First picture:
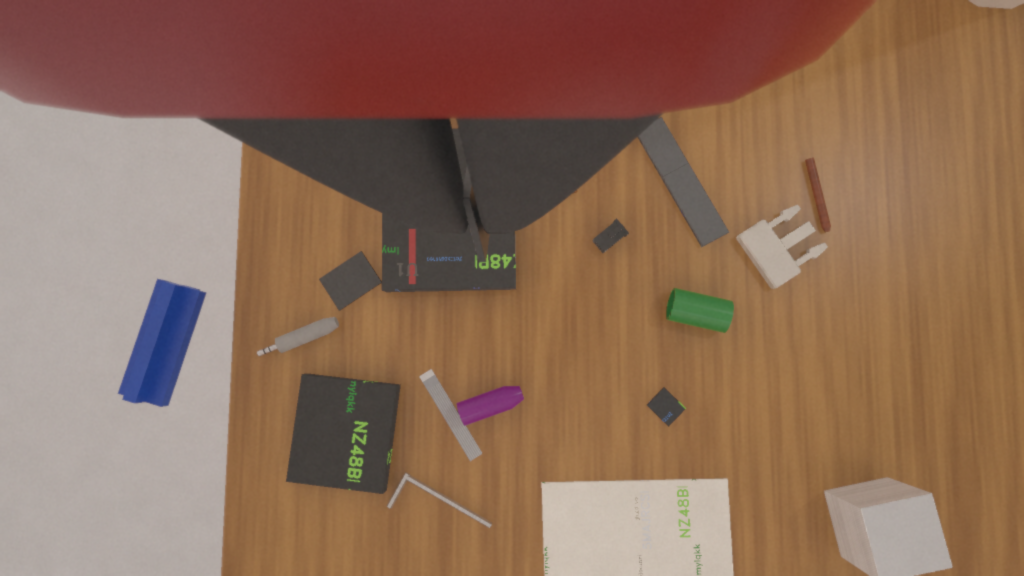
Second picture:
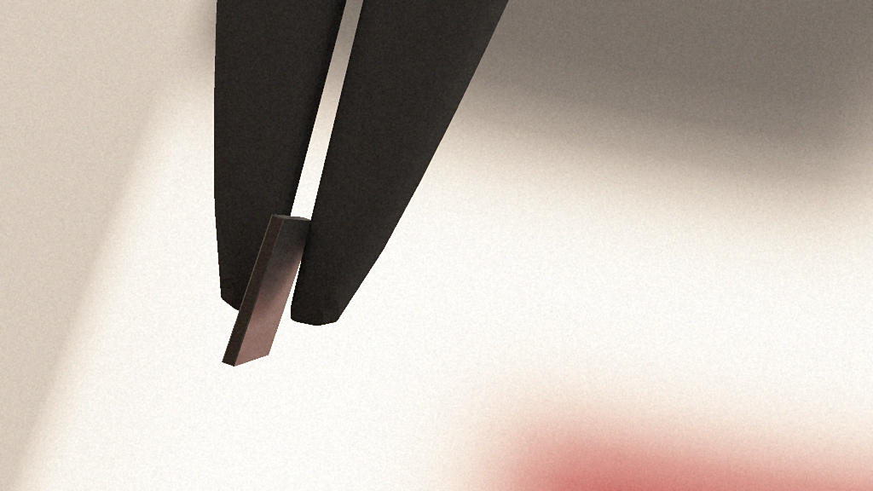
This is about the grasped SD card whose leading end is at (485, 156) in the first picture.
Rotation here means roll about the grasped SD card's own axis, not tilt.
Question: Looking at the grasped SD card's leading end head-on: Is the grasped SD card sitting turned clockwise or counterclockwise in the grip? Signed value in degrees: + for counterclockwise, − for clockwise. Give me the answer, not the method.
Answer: -8
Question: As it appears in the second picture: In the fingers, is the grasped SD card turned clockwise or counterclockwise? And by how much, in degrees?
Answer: Clockwise, 8 degrees
